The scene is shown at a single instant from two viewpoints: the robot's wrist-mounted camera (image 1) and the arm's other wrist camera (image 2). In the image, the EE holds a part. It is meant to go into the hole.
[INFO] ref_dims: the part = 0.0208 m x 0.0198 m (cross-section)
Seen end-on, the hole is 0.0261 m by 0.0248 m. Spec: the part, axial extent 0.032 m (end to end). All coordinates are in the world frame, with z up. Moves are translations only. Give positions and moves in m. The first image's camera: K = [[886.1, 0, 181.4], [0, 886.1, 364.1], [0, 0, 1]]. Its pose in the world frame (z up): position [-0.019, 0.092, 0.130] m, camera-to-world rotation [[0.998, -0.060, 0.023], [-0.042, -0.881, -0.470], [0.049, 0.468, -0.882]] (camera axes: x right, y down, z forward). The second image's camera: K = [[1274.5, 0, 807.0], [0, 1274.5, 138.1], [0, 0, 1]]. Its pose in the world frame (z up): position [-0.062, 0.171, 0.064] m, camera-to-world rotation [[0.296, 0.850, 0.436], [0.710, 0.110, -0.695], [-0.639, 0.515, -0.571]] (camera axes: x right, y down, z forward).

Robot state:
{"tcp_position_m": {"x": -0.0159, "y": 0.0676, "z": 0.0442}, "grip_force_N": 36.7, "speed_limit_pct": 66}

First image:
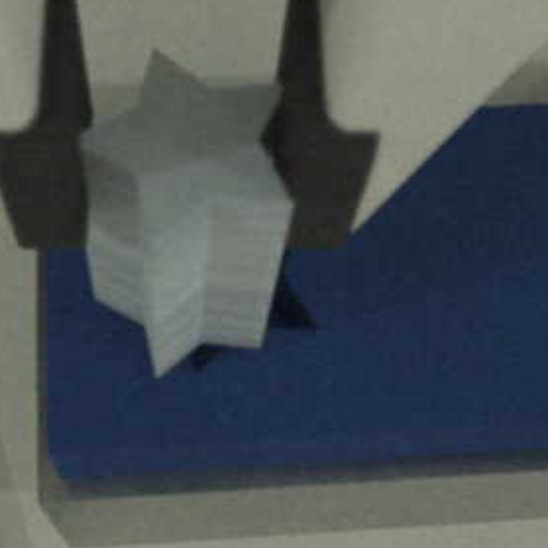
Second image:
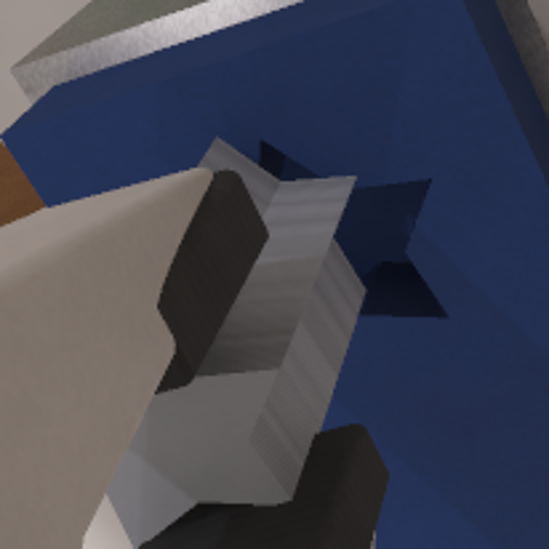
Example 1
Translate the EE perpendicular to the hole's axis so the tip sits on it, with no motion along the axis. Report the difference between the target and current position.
{"x": 0.0048, "y": 0.0023, "z": -0.0027}
